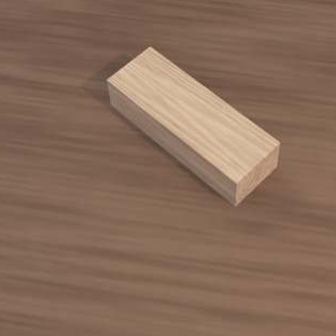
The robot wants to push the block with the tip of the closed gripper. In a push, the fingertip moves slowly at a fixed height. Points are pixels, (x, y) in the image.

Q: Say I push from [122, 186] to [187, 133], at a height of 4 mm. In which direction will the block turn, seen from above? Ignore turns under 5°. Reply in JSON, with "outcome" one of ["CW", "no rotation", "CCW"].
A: {"outcome": "no rotation"}
